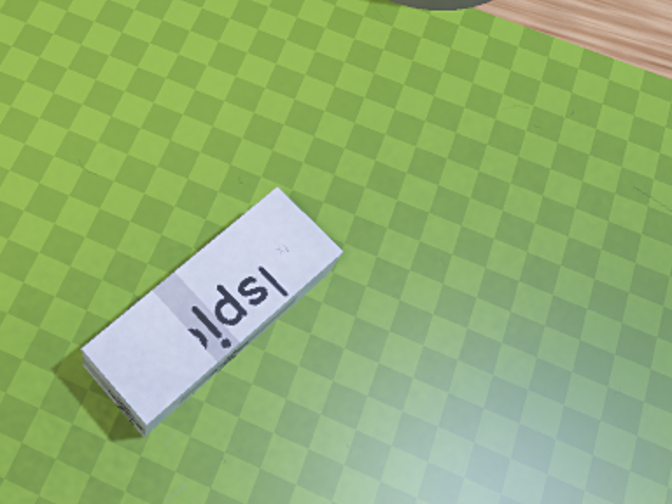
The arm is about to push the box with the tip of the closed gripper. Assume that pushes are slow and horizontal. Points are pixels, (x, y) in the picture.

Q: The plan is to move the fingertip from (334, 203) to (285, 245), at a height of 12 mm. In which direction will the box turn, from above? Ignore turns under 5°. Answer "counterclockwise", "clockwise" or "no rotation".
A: no rotation
